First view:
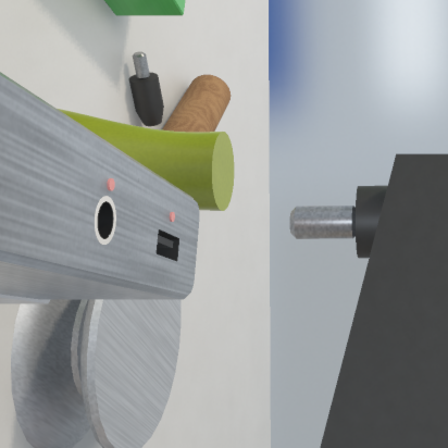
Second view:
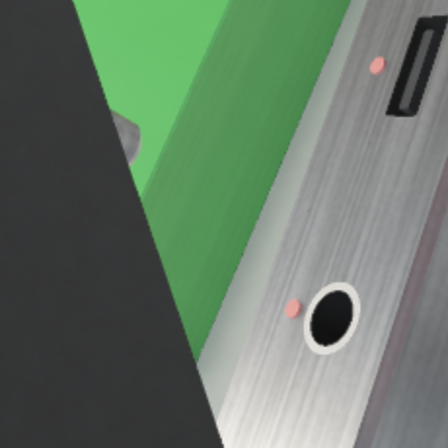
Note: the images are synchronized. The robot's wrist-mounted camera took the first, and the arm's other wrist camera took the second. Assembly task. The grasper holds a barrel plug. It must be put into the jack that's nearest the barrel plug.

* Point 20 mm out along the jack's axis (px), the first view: (231,220)
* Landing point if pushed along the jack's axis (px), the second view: (343,274)
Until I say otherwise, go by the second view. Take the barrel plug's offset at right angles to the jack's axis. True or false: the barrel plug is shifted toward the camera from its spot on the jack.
False
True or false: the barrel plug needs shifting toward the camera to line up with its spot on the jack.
True
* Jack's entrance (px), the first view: (105,220)
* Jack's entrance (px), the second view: (331,318)
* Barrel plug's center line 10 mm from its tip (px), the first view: (352,221)
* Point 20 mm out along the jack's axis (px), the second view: (183,235)
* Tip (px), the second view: (128,152)
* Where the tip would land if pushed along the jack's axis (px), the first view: (117,222)
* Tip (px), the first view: (291,222)
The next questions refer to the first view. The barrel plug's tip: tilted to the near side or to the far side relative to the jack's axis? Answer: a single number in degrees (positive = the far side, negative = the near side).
-1
